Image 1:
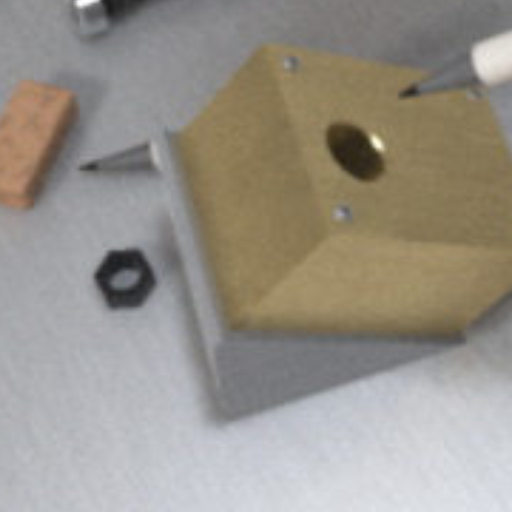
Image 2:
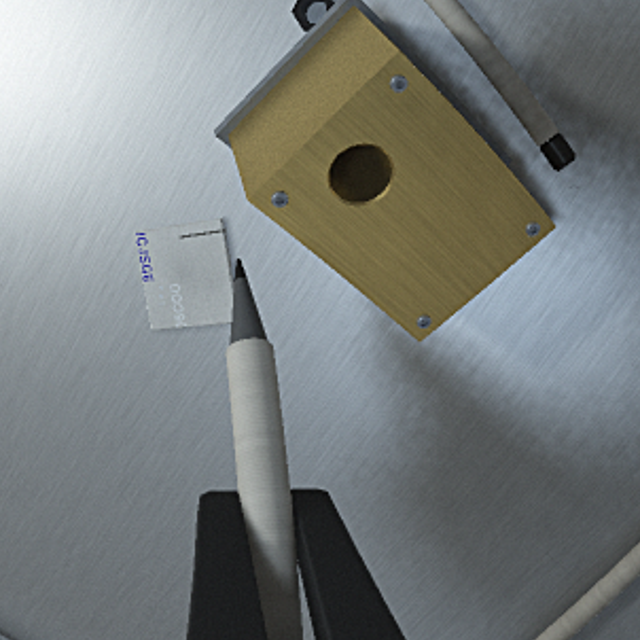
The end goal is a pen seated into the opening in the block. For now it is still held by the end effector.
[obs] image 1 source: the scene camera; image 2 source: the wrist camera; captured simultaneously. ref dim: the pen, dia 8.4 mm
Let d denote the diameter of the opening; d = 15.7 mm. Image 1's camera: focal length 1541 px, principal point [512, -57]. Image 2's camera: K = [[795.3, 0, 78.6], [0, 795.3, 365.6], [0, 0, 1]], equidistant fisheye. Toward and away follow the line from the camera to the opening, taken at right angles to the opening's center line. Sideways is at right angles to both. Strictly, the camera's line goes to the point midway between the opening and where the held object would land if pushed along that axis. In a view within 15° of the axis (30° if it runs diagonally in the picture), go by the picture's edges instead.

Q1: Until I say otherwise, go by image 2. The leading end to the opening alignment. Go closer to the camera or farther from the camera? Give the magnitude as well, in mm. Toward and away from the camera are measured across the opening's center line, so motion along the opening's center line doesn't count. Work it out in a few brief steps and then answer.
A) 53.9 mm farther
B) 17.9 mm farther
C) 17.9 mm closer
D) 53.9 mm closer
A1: Image 2: leading end at [238, 259], opening at [361, 175]
Image 1: leading end at [399, 96], opening at [356, 150]
Let g be the gap along the axis, d the offset away from image 2's camera, and s the offset to the right in image 2
s ≈ -30.7 mm
In image 2 it looks 2.6 mm out along the axis: 0.52 g + 0.84 d + 0.13 s = 2.6
In image 1 it looks 12.7 mm out along the axis: 0.81 g + 0.28 d + 0.52 s = 12.7
Solving: g = 41.6 mm, d = -17.9 mm
Final answer: B
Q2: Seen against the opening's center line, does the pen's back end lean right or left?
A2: left
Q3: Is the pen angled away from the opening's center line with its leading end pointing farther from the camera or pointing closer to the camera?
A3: closer
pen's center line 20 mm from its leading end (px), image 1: [488, 63]
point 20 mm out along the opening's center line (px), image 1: [410, 97]
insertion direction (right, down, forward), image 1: [-0.63, 0.63, 0.45]
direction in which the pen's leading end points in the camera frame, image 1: [-0.85, 0.34, 0.40]
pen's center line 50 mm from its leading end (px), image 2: [267, 522]
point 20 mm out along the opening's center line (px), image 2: [384, 218]
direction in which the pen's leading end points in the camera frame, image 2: [0.00, -0.88, 0.47]
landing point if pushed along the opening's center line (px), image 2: [214, 160]
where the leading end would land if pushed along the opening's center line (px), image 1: [274, 218]
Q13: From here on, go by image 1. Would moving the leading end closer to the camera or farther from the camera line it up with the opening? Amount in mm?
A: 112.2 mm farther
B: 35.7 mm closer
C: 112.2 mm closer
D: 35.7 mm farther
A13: D
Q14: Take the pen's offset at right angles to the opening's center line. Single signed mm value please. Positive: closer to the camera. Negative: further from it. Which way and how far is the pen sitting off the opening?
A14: 35.7
